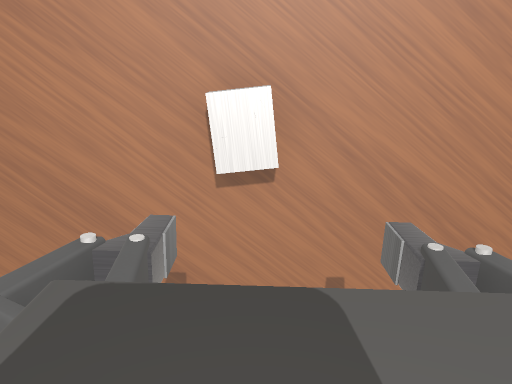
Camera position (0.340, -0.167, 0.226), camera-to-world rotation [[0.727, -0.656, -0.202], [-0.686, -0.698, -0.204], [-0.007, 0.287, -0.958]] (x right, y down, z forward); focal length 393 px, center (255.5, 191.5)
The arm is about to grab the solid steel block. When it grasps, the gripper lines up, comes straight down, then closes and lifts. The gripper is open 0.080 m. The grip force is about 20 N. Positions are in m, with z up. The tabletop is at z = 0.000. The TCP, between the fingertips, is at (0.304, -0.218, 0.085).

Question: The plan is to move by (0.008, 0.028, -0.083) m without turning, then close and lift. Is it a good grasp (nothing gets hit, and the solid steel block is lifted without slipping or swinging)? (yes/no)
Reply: yes

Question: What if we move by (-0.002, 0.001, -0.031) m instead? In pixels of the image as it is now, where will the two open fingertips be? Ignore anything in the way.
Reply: (186, 210) and (358, 215)

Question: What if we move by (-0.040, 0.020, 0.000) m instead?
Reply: (70, 265) and (271, 271)

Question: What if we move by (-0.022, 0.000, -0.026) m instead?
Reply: (155, 243) and (328, 249)

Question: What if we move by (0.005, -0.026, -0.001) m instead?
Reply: (232, 269) and (432, 275)

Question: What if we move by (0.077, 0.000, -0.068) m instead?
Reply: (306, 88) and (461, 93)

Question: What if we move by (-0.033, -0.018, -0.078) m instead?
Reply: (186, 239) and (319, 243)

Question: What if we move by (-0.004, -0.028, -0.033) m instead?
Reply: (226, 253) and (390, 258)

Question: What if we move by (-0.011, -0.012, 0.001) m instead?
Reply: (179, 274) and (380, 280)
